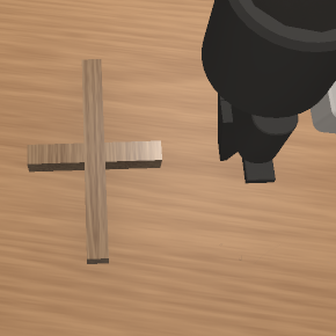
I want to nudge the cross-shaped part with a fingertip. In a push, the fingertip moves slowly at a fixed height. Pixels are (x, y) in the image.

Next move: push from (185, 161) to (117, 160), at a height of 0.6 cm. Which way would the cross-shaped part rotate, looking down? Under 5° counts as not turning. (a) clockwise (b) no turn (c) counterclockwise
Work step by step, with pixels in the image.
In the image, it goes mostly left.
The center of mass is at (94, 156).
The push's line passes through the center of mass.
Pushing left, through the center of mass, slides it with almost no turn.
Answer: b
